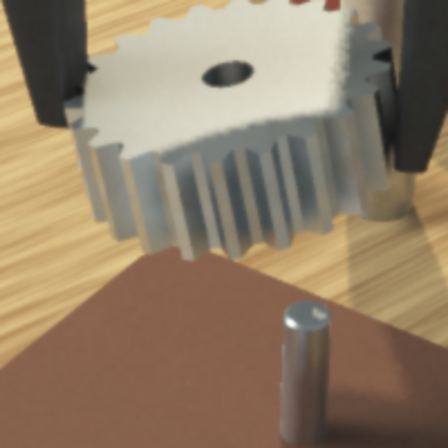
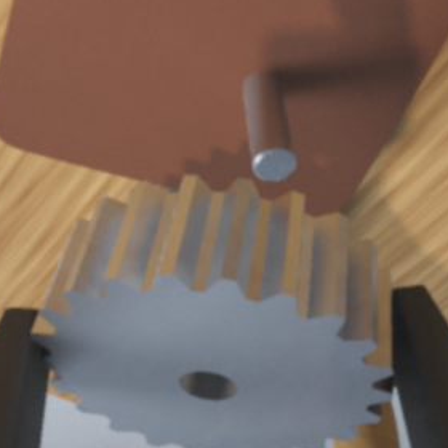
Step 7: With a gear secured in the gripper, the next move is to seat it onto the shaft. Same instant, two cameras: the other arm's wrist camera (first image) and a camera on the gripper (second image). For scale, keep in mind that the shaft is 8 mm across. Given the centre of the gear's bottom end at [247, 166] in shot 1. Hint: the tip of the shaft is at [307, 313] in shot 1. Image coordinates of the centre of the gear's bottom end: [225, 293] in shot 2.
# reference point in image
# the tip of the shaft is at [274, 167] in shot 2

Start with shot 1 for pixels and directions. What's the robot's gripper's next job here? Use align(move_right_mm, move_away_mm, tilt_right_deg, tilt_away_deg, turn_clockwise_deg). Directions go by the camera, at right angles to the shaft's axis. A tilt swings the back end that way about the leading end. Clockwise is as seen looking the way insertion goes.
align(10.5, -1.3, 11, -2, 0)

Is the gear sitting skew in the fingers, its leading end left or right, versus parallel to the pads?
right

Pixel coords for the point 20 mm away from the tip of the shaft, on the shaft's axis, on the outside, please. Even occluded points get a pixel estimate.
[311, 214]

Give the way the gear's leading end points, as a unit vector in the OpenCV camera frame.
[0.13, 0.85, 0.51]

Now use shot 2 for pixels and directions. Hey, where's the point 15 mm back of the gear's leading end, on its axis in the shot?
[210, 374]

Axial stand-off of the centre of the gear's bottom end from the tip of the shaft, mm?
28 mm

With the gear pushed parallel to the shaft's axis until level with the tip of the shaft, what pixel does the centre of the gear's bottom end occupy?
[217, 173]

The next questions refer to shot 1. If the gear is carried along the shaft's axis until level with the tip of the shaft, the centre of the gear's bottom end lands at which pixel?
[244, 307]

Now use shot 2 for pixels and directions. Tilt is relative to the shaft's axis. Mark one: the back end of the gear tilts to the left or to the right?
left
